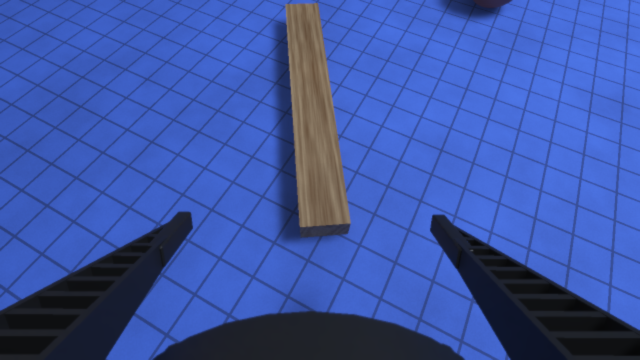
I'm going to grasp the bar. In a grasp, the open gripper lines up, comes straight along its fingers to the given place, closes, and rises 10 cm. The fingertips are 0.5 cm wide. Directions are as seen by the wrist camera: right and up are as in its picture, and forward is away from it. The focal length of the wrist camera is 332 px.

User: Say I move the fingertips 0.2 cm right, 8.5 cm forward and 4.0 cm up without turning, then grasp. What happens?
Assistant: It's held firmly, and lifts cleanly.

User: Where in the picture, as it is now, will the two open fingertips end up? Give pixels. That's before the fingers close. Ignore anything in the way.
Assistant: [246, 142] and [390, 145]

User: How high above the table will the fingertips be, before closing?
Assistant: 1.7 cm
